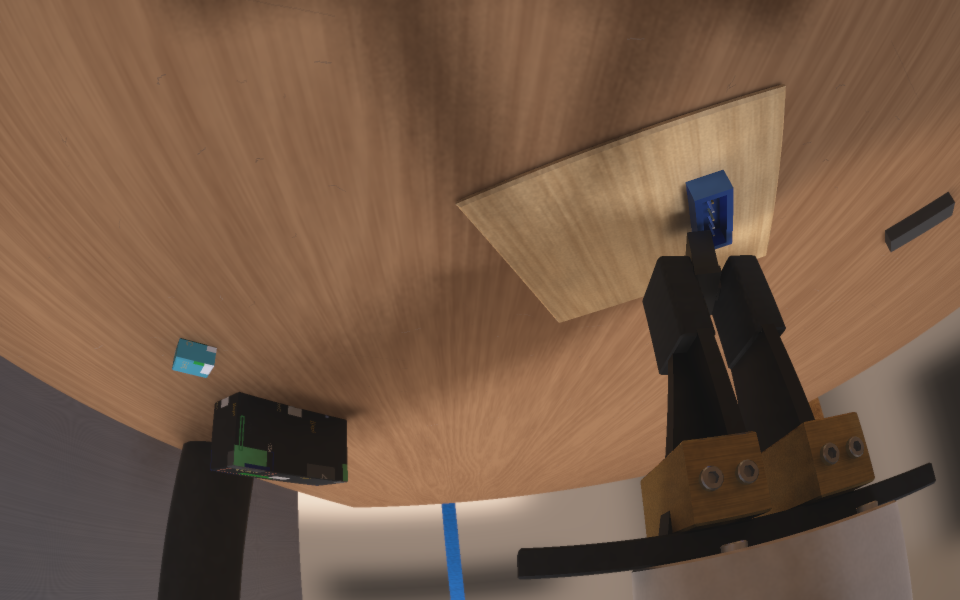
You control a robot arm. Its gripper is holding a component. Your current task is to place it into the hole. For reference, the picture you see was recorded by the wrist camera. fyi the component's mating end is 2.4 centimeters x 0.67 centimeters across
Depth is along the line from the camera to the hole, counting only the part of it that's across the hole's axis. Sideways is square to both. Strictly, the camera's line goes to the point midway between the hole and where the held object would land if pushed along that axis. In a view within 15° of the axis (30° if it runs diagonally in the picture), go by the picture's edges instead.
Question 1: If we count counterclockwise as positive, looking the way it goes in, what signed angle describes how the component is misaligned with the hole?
-7°
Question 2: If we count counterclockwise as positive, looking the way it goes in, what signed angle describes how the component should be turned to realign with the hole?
7°
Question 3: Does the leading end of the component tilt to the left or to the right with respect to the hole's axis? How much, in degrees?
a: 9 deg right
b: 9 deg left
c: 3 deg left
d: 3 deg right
a
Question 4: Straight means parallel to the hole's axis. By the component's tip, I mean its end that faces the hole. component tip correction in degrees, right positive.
-9
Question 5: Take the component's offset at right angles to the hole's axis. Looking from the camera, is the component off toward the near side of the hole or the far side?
Far side
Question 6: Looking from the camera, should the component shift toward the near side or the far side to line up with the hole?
Near side
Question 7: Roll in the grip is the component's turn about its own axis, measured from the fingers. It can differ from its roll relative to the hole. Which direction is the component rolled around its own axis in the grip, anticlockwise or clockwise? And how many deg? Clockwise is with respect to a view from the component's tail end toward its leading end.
Anticlockwise, 17 deg
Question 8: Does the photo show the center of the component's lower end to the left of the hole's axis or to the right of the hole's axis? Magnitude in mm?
Left, 8.9 mm
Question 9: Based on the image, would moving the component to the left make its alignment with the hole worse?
Yes
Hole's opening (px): [715, 224]
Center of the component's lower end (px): [696, 254]
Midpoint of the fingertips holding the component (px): [698, 278]
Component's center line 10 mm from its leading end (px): [701, 284]
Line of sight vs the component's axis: 58 deg
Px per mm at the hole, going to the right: 3.4
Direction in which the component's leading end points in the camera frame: [0.07, -0.88, 0.46]
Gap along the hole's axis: 2.9 mm
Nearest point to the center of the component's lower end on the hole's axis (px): [719, 232]
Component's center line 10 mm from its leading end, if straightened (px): [707, 283]
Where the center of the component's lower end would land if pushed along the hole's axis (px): [692, 246]
